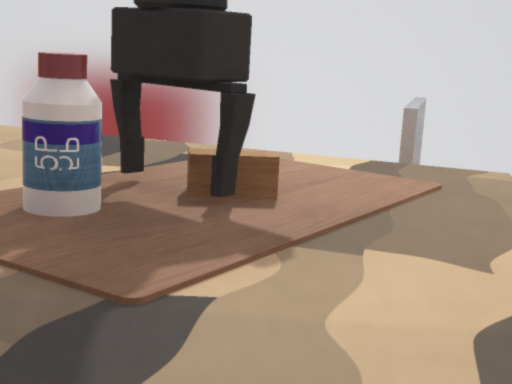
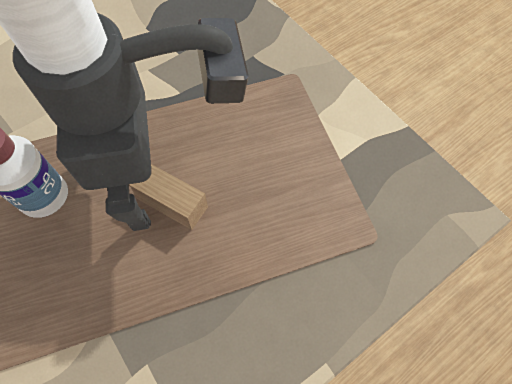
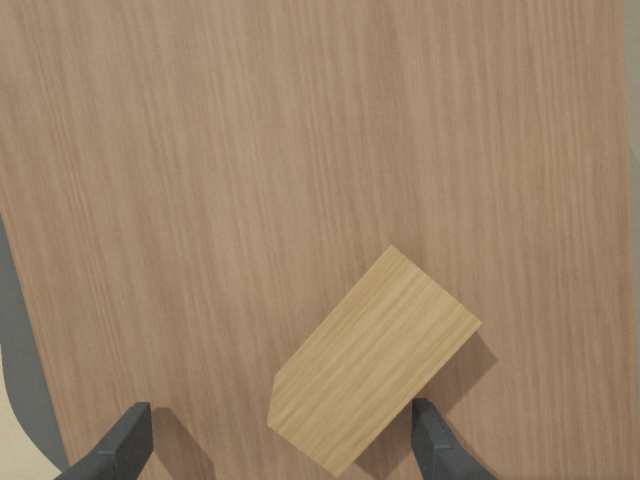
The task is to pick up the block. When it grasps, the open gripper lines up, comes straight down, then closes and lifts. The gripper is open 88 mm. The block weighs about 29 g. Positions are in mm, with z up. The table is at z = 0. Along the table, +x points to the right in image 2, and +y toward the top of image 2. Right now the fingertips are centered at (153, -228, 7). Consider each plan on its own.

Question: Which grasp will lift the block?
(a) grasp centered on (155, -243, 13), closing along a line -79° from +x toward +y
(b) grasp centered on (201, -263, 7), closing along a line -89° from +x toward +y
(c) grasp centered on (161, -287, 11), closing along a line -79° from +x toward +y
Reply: (b)

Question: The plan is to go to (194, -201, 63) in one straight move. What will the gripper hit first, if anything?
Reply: The block

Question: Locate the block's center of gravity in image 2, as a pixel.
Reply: (169, 196)
